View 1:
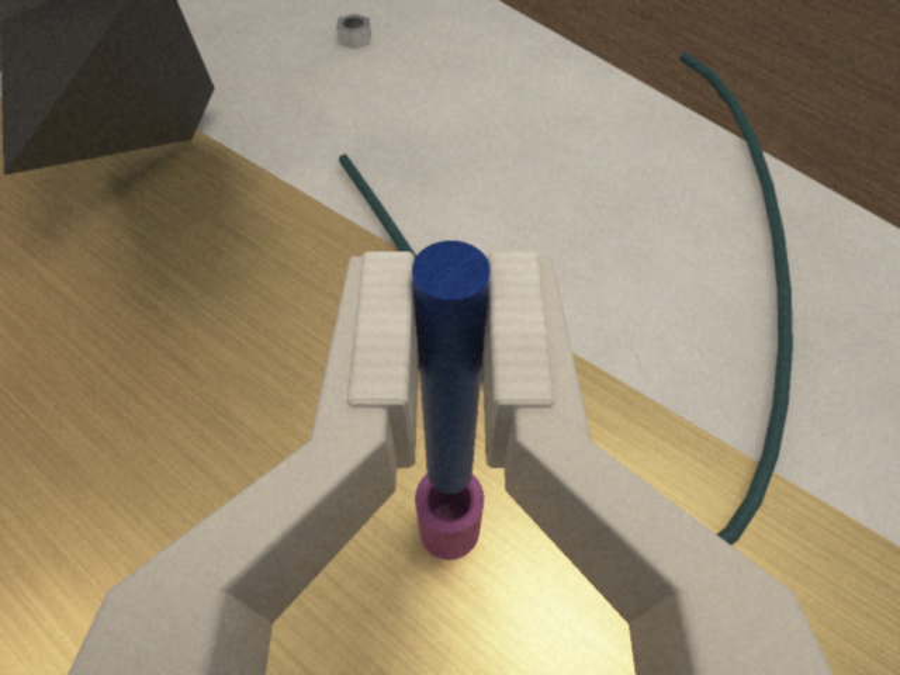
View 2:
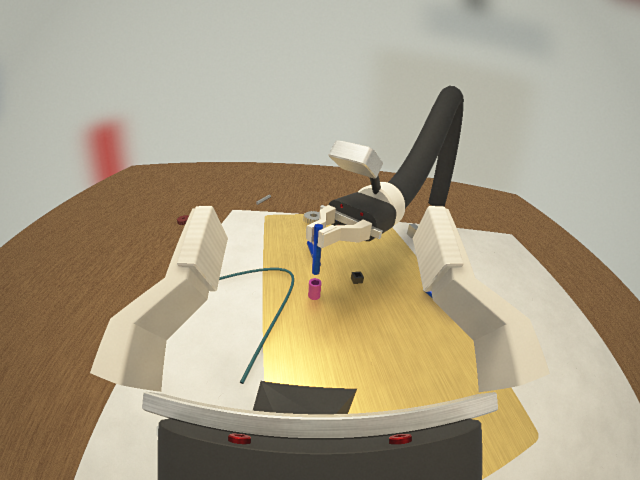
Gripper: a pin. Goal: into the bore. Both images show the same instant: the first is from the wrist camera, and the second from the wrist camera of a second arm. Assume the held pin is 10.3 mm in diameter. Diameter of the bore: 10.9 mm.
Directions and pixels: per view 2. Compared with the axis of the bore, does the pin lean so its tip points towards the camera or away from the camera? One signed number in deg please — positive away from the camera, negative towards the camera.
0.2
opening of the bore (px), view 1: [449, 497]
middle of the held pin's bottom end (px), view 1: [449, 471]
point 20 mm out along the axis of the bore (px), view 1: [449, 466]
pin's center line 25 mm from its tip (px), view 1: [450, 420]
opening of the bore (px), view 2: [315, 282]
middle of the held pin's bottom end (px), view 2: [315, 272]
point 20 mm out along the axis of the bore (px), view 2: [316, 270]
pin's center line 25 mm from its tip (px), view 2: [316, 256]
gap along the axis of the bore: 16.5 mm
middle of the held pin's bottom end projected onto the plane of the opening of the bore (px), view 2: [315, 282]
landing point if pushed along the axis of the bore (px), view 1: [449, 497]
